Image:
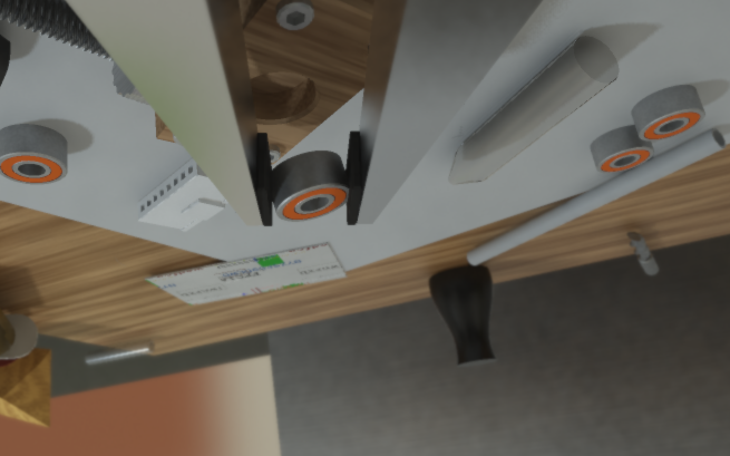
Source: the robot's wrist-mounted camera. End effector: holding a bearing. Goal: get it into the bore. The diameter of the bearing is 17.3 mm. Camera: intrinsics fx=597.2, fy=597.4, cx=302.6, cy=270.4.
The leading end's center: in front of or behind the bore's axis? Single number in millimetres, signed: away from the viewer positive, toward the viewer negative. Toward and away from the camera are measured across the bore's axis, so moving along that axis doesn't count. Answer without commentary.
5.3

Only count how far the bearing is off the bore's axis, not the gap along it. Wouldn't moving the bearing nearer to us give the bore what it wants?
Yes

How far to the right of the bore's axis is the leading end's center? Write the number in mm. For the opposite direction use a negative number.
4.2

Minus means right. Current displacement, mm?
-4.2 mm

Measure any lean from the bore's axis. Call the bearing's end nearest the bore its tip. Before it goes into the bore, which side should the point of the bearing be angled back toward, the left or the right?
It should be angled back toward the right.

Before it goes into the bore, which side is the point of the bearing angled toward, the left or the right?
It's angled toward the left.

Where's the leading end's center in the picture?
[304, 171]

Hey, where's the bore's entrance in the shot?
[276, 100]

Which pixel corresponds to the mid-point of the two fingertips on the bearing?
[309, 199]

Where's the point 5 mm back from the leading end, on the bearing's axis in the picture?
[310, 191]

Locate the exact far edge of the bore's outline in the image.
[279, 122]

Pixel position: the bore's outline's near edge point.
[272, 75]

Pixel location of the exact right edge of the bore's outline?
[316, 94]

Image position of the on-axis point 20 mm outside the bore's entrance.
[286, 181]

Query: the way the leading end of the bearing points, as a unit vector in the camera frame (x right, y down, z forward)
[-0.27, -0.92, 0.29]

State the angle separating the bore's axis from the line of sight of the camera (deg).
56°

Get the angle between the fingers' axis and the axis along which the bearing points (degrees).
91°

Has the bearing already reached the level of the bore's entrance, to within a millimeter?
No

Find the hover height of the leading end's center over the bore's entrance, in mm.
15.6 mm

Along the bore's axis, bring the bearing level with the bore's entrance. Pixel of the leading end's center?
[296, 111]
